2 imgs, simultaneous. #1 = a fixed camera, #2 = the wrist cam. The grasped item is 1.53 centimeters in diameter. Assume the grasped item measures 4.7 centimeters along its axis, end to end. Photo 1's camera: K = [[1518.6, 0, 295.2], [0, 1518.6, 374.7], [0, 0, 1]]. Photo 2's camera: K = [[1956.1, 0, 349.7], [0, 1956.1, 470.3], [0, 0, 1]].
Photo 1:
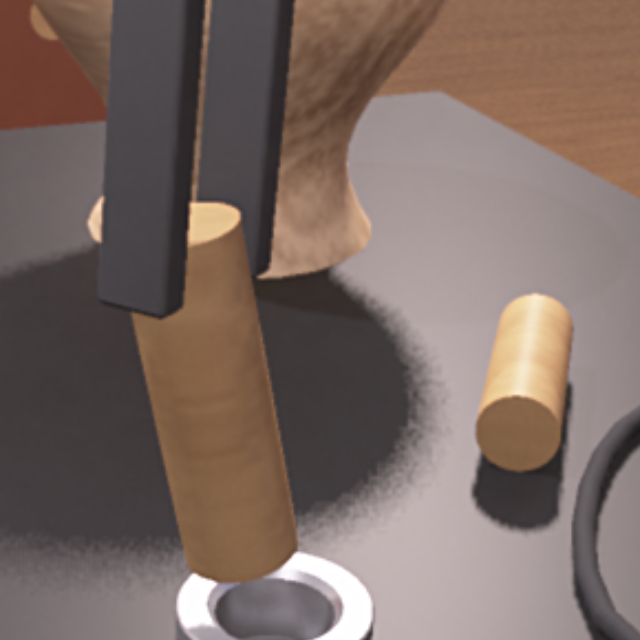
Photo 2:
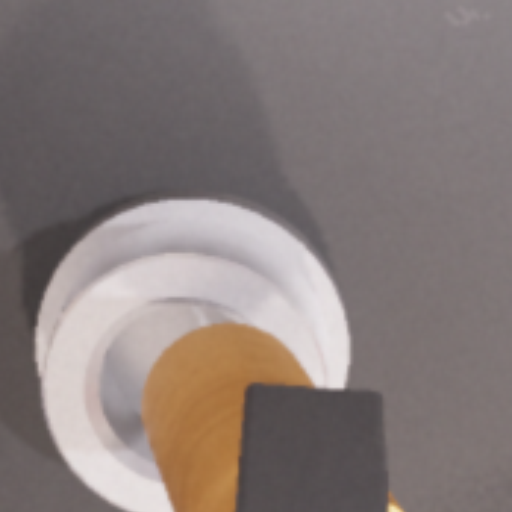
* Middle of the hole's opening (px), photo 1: (275, 604)
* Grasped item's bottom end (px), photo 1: (242, 550)
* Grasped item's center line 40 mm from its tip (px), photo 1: (187, 276)
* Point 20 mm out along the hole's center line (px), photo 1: (281, 477)
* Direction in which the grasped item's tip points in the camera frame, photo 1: [0.15, 0.89, 0.44]
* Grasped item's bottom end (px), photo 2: (226, 405)
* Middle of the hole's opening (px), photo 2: (185, 393)
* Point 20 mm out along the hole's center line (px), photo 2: (170, 475)
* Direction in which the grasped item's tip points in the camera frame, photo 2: [-0.20, -0.30, 0.93]
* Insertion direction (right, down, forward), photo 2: [-0.02, -0.38, 0.92]
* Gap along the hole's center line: 8.6 mm
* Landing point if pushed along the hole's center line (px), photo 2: (230, 373)
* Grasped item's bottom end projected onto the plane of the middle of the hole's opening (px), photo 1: (240, 603)
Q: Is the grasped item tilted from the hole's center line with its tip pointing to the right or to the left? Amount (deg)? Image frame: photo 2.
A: Left, 10°
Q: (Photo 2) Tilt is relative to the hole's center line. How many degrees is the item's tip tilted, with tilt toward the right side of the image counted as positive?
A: -10°
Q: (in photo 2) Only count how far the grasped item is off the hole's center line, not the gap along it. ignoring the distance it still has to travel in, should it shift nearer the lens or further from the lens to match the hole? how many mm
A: further from the lens, 2.7 mm
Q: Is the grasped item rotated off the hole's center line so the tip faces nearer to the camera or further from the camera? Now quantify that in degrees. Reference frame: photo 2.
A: Further, 6°
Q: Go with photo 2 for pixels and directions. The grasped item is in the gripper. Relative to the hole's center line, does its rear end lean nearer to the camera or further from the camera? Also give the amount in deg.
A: Nearer, 6°
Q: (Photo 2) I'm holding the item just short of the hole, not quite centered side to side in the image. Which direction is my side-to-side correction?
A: Leftward.
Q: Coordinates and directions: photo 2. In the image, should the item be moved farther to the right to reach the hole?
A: No
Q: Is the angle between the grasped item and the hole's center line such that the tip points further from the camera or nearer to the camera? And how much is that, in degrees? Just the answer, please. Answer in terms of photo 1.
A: 0°
